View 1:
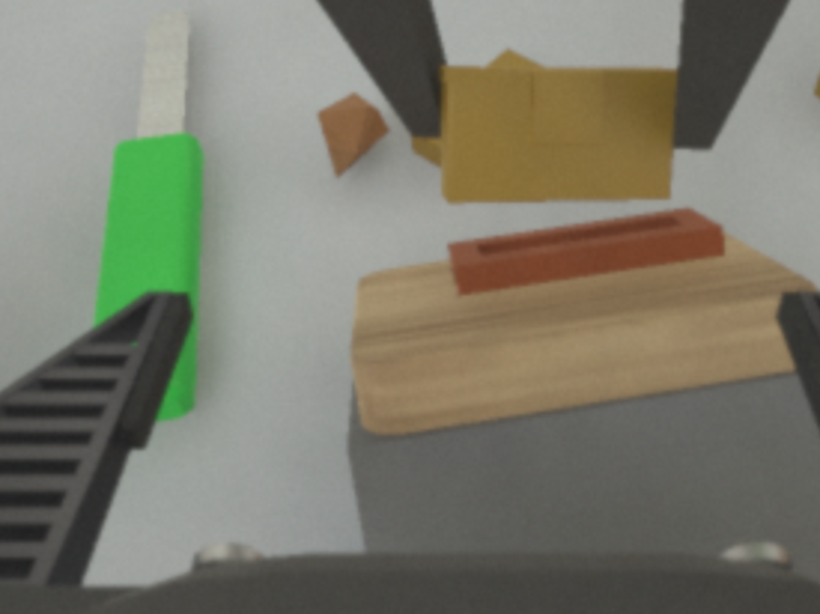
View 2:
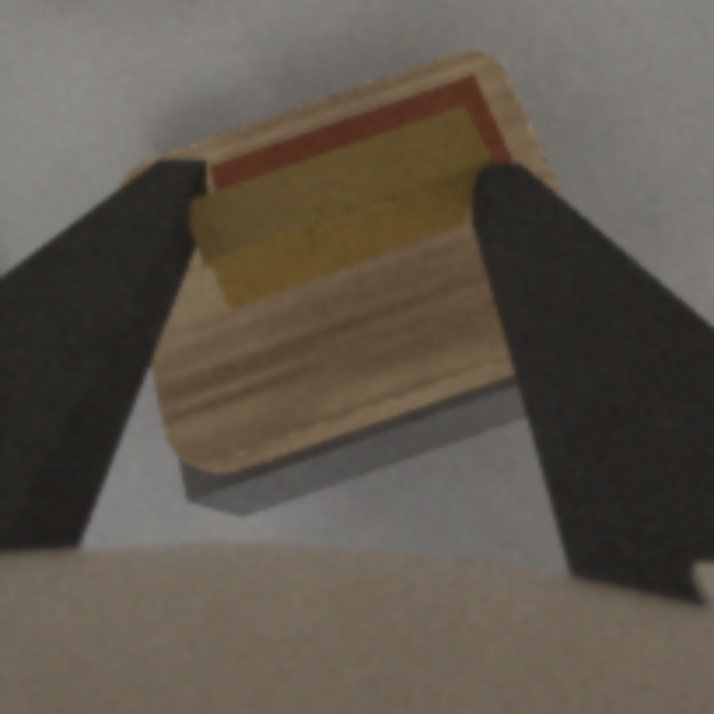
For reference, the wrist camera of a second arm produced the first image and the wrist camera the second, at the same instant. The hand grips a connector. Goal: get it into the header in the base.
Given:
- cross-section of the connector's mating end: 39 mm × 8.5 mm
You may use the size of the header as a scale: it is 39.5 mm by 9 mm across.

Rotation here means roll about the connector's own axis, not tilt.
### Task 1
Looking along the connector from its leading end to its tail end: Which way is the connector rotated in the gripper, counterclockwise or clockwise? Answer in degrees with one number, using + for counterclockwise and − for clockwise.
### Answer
-22
